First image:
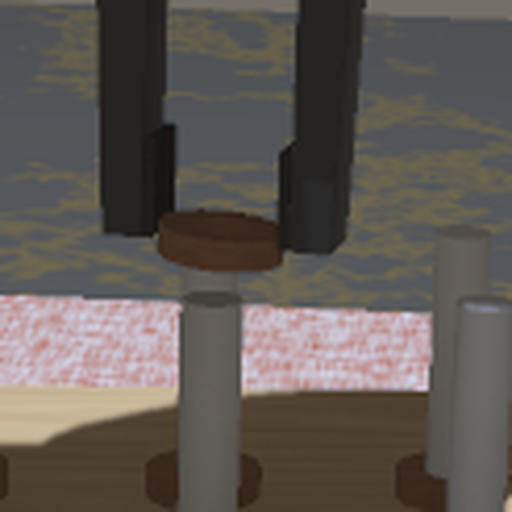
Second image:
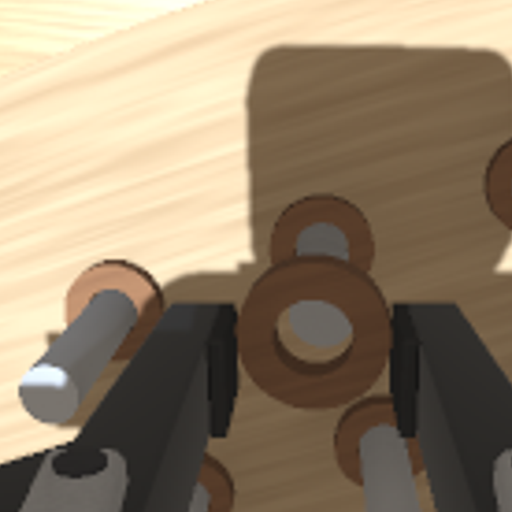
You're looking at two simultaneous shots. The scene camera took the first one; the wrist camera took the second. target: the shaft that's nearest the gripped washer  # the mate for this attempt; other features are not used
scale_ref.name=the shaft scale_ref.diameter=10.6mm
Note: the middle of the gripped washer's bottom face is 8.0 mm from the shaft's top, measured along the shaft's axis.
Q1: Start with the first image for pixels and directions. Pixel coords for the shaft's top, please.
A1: [213, 298]
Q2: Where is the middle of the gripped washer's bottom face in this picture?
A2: [219, 256]
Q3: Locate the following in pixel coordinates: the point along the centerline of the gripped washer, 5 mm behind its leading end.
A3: [222, 228]
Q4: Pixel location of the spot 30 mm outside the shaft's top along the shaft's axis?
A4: [218, 132]
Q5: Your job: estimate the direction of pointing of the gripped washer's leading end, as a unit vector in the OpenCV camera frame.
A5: [-0.12, 0.97, 0.20]
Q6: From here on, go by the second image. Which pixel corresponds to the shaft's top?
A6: [323, 314]
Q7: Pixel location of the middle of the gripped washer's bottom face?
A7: [315, 325]
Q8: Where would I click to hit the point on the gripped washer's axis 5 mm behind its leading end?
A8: [313, 337]
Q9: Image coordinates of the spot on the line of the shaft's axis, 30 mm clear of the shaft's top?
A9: [324, 385]
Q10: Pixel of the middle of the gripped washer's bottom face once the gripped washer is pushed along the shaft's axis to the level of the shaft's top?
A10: [316, 310]
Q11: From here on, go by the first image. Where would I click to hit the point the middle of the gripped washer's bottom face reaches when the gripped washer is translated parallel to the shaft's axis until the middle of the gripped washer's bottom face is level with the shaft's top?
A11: [218, 300]
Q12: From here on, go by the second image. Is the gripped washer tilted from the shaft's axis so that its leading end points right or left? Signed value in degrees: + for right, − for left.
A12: 4
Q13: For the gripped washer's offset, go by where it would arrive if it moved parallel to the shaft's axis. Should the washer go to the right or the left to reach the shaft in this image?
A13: The right
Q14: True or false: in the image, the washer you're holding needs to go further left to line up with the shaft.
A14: False
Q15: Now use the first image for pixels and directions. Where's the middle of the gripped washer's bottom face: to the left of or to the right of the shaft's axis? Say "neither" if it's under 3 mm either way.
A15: neither
